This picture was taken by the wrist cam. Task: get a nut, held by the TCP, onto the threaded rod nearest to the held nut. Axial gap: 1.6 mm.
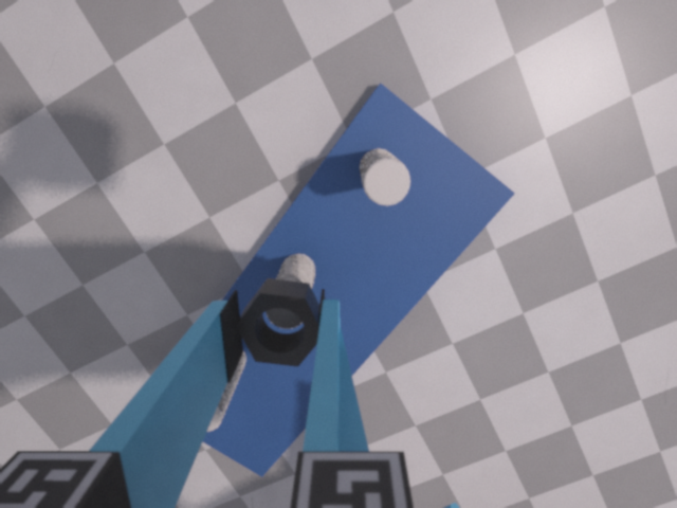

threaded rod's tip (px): (285, 310)
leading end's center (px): (285, 312)
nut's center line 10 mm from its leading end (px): (281, 325)
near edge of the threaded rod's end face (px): (291, 293)
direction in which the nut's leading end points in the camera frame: [0.02, -0.30, 0.95]
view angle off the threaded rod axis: 27°
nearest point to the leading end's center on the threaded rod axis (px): (285, 312)
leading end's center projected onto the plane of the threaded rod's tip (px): (285, 310)

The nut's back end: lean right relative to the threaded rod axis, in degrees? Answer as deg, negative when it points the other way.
0
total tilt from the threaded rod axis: 0°
